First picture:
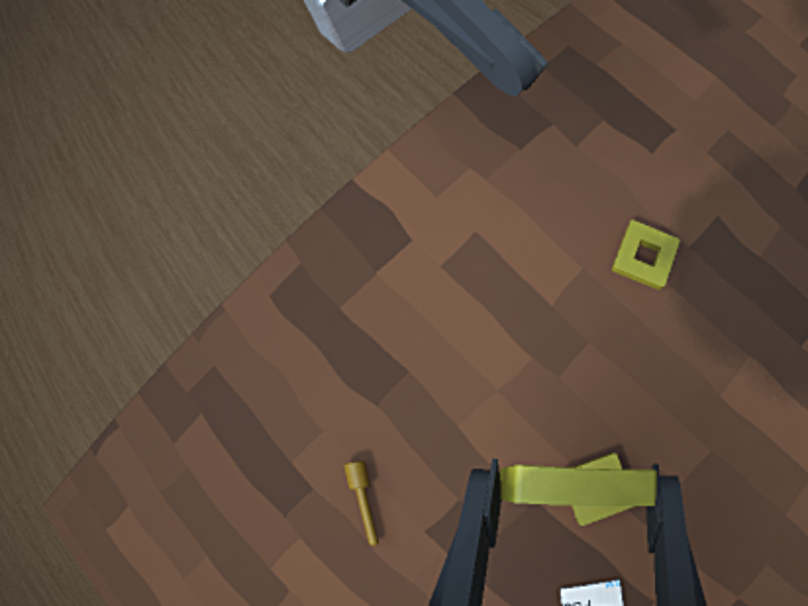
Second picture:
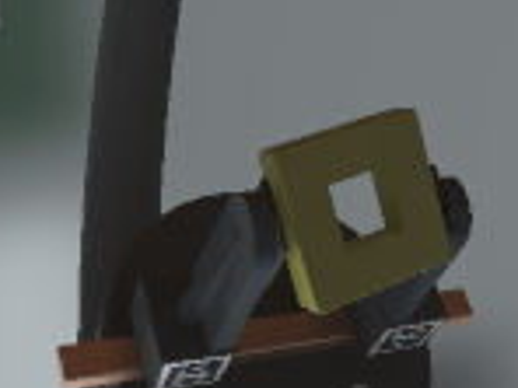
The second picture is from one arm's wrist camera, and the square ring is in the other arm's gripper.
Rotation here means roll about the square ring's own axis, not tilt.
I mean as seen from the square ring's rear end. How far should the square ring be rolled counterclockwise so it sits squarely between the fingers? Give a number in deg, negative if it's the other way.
13

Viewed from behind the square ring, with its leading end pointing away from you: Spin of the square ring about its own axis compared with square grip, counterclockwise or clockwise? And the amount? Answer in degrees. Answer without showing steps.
Clockwise, 13 degrees

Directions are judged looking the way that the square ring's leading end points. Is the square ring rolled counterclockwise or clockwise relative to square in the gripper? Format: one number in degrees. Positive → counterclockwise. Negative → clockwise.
-13

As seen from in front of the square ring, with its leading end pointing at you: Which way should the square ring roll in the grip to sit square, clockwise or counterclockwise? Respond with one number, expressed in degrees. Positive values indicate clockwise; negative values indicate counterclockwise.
13
